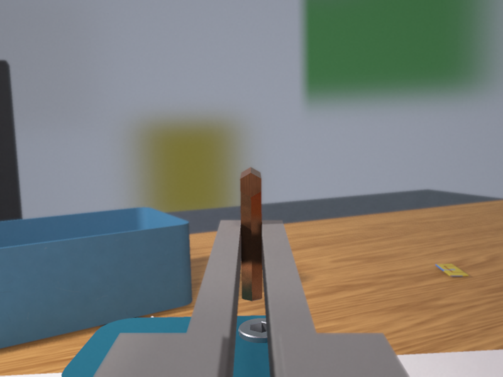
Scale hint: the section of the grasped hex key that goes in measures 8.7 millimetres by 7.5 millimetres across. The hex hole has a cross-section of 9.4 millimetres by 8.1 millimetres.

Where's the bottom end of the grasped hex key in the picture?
(252, 297)
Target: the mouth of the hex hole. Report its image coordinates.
(261, 326)
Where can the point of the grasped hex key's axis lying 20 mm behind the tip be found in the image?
(251, 245)
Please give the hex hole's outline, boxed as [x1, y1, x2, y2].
[250, 322, 272, 332]
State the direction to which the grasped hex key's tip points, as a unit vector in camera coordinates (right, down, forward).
[0.01, 0.99, 0.15]
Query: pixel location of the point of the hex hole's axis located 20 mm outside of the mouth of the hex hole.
(260, 274)
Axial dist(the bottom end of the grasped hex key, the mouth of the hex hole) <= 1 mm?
No
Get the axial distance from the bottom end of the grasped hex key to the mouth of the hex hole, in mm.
10.4 mm
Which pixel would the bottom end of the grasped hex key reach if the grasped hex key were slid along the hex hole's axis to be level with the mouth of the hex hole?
(252, 324)
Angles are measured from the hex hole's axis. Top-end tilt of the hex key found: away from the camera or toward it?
The top end is tilted 3° toward the camera.
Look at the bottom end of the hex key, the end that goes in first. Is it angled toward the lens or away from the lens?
away
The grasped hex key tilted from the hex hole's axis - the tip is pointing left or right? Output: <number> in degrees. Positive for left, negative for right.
1
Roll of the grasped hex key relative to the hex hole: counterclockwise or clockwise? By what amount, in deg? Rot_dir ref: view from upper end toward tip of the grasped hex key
Counterclockwise, 1°
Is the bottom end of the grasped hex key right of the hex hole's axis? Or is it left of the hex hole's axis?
Left
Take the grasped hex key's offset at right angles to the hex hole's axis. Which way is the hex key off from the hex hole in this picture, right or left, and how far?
Left, 3.3 mm
